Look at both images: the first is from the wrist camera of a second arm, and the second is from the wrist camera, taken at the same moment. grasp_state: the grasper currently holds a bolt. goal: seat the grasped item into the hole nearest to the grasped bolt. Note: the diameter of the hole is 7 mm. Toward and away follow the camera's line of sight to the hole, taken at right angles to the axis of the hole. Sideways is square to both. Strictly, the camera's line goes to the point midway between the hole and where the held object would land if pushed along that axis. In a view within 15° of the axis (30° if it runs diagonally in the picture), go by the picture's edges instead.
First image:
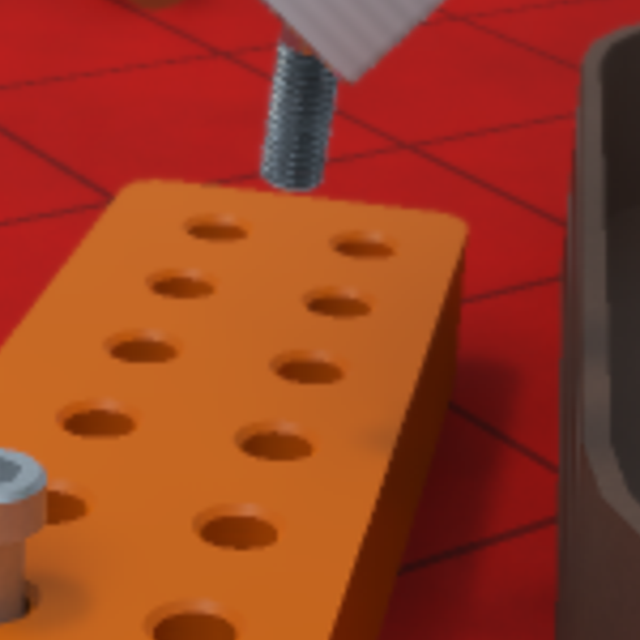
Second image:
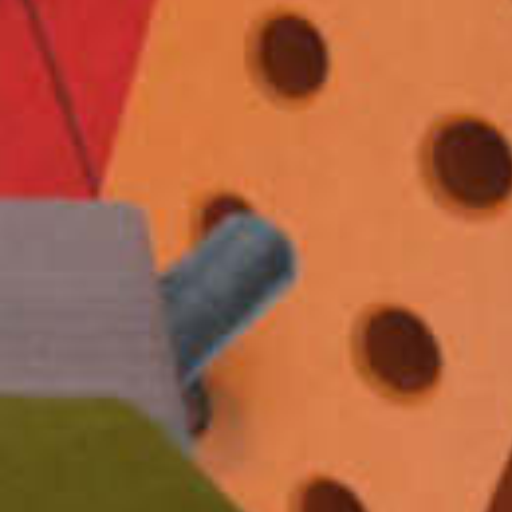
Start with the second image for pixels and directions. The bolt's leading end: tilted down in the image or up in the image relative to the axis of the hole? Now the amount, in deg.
up, 12.1°

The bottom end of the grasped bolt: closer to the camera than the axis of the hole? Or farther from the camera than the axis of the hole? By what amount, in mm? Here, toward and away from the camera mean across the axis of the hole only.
closer, 0.4 mm

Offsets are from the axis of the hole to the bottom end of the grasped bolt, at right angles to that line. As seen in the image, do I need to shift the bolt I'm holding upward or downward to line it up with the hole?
downward

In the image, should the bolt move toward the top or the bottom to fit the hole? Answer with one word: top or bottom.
bottom

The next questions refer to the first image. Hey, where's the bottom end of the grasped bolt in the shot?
[291, 176]

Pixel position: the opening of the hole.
[277, 440]

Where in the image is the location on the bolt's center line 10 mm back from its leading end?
[305, 84]

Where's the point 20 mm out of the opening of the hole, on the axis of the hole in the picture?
[288, 248]

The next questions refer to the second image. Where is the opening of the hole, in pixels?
[468, 166]

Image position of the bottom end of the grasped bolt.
[259, 251]

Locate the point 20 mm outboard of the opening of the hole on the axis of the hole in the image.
[320, 234]

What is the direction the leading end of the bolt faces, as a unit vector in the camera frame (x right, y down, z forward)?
[0.62, -0.34, 0.71]

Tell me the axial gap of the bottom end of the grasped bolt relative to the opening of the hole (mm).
27.0 mm

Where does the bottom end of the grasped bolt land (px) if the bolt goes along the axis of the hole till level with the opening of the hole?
[468, 157]

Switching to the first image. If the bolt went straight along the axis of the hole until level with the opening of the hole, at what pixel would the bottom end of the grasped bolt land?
[276, 437]

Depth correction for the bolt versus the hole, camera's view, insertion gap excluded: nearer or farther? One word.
nearer

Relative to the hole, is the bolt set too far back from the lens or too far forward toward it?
Too far back from the lens, 0.7 mm.
